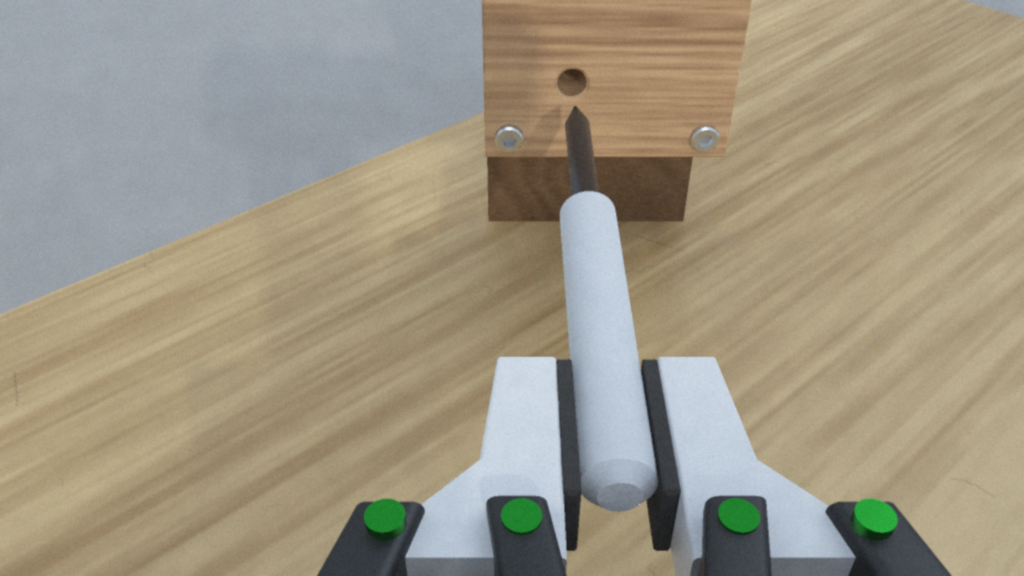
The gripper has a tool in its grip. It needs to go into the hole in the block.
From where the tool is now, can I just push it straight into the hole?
Yes. It's lined up and straight, so slide it straight in.
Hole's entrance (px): (572, 84)
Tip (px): (575, 107)
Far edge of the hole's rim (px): (573, 97)
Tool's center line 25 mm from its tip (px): (582, 172)
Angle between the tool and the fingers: 0 degrees
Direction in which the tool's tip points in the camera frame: [0.00, -0.63, 0.77]
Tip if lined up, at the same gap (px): (574, 107)
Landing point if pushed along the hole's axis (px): (572, 83)
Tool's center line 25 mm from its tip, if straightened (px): (582, 172)
